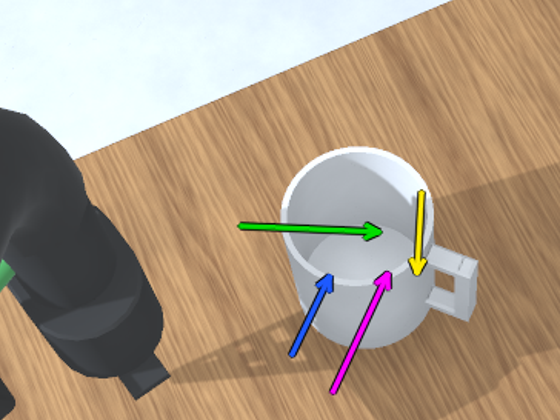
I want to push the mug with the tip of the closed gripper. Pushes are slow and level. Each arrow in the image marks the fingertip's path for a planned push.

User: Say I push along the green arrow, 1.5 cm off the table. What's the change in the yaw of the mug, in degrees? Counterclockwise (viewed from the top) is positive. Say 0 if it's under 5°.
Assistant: -37
